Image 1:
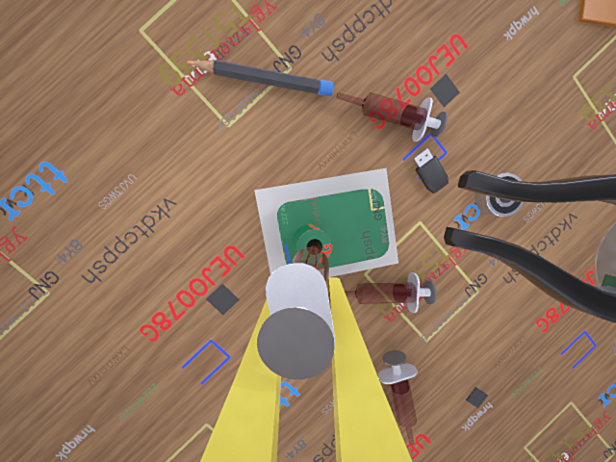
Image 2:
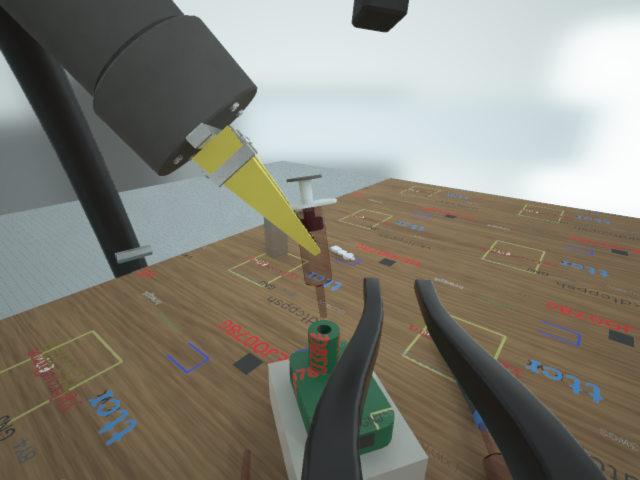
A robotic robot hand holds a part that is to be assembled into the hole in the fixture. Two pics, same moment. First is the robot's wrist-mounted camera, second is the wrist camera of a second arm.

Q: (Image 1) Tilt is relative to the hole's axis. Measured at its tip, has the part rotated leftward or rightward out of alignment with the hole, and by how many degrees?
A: Rightward, 12°

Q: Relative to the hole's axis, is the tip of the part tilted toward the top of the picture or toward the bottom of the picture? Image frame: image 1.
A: up

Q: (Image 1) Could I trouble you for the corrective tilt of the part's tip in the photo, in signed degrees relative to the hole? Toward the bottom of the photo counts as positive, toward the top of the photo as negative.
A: +6°

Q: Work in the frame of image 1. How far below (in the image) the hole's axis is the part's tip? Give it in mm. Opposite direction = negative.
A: +0.1

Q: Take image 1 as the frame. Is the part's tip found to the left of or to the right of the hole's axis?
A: left

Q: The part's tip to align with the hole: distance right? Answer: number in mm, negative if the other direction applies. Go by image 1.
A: +1.8
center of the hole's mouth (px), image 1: x=314, y=246
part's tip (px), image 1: x=313, y=249
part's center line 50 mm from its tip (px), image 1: x=306, y=288
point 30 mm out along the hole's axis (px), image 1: x=324, y=257
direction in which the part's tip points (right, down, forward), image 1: [0.07, -0.23, 0.97]
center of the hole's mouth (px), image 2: x=324, y=329
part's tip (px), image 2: x=323, y=316
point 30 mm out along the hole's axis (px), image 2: x=324, y=287
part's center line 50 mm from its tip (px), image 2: x=312, y=238
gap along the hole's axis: 8.2 mm
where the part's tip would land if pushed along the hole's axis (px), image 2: x=323, y=327
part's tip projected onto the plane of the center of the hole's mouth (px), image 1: x=311, y=247
